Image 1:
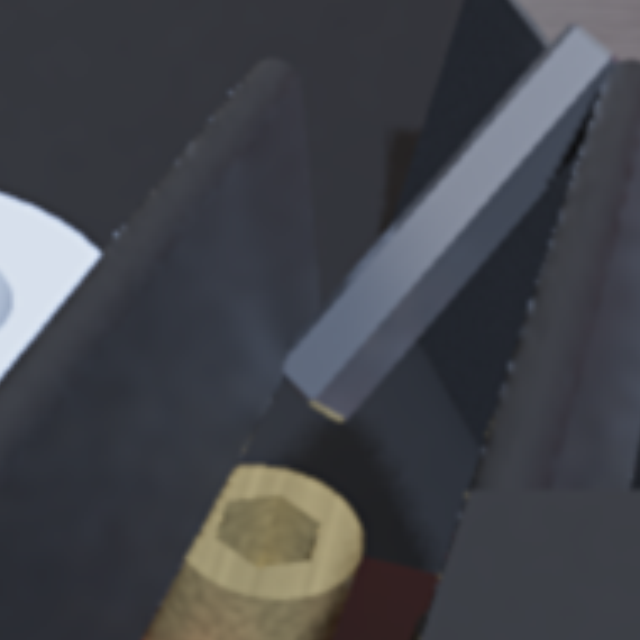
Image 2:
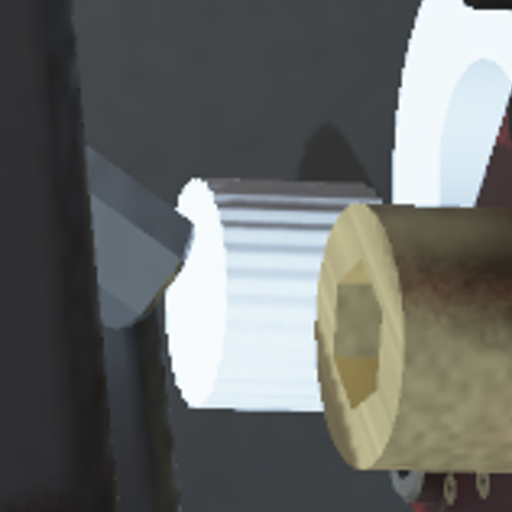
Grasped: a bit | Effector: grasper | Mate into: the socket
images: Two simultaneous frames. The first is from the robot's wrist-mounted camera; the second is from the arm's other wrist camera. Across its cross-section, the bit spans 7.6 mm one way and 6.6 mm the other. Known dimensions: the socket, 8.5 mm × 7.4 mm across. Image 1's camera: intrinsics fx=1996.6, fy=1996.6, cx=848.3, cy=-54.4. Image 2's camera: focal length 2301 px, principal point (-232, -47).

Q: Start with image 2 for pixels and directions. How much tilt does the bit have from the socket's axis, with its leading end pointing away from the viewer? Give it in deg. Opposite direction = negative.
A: -1
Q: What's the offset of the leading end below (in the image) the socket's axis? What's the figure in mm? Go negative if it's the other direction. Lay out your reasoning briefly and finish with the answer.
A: Leading end at (160, 282), socket at (356, 334)
Gap along the axis ≈ 10.1 mm
Pushed straight in, it lands at (337, 288)
Its miss has a component of 46.0 px toward the top of the picture
Scale that way ≈ 18.16 px/mm
Offset = 46.0 / 18.16 = 2.5 mm
So: -2.5
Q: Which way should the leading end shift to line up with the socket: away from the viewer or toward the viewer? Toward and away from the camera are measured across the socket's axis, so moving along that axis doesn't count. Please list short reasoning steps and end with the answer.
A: Image 2: leading end at (160, 282), socket at (356, 334)
Image 1: leading end at (308, 392), socket at (268, 530)
Let g be the gap along the axis, d the offset away from image 2's camera, and s the offset downward in image 2
s ≈ -2.5 mm
In image 2 it looks 10.6 mm out along the axis: 0.94 g + 0.33 d = 10.6
In image 1 it looks -0.3 mm across the axis (right is positive): -0.67 d - 0.74 s = -0.3
Solving: g = 10.2 mm, d = 3.2 mm
So: toward
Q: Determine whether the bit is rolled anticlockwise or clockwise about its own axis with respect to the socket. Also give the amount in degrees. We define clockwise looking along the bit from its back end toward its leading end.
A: 0°
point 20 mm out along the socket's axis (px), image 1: (335, 319)
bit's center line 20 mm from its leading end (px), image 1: (483, 190)
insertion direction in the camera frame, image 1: [-0.35, 0.87, 0.35]
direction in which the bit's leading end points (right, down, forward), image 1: [-0.64, 0.75, -0.14]
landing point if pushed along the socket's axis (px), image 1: (276, 495)
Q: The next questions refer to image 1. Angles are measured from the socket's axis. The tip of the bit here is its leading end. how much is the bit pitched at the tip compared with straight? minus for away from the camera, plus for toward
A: +25°
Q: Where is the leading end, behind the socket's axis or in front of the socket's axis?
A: behind
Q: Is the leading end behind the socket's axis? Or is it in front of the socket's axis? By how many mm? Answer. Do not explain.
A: 4.1 mm behind
